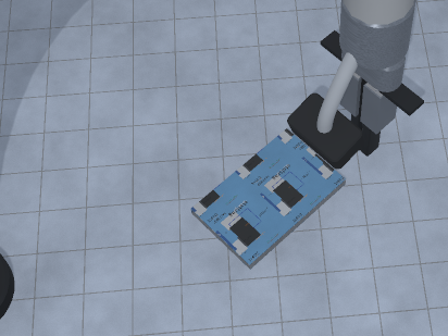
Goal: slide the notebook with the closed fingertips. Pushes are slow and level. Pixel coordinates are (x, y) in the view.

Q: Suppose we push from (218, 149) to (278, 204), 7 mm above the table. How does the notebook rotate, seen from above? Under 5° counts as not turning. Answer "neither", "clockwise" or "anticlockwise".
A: neither
